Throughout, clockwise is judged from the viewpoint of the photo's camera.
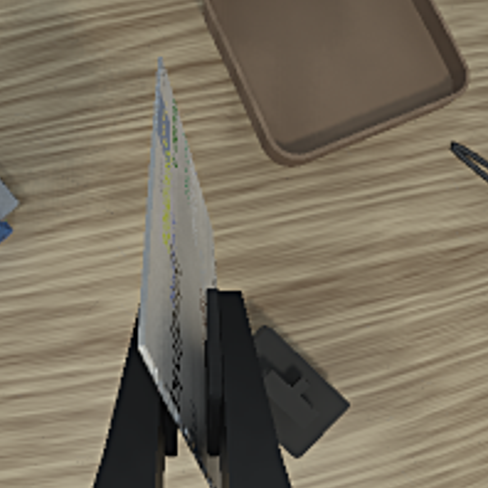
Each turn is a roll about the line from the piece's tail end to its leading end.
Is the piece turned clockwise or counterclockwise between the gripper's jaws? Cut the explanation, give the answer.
Counterclockwise
